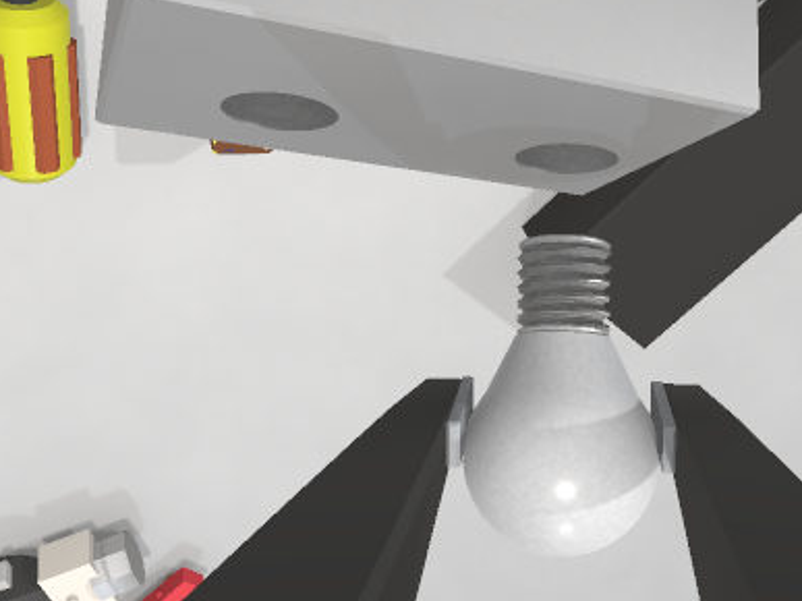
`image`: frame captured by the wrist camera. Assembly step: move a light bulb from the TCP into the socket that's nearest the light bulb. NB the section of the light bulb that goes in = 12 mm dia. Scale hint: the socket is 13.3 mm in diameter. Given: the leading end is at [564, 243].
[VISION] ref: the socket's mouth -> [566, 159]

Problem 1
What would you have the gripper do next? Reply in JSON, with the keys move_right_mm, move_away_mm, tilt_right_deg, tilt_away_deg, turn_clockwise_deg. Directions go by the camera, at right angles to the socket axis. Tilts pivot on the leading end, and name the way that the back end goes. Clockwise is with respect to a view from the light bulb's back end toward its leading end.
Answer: {"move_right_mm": 0.0, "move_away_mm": 0.1, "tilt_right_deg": 0, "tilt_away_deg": 0, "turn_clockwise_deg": 0}
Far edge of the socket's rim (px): [566, 173]
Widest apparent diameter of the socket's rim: 104 px
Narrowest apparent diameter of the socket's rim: 30 px
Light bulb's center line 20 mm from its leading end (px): [561, 403]
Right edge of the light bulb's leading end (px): [610, 244]
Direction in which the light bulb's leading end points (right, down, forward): [0.03, -0.98, 0.19]
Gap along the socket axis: 11 mm
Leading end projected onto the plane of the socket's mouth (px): [566, 159]
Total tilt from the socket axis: 0°
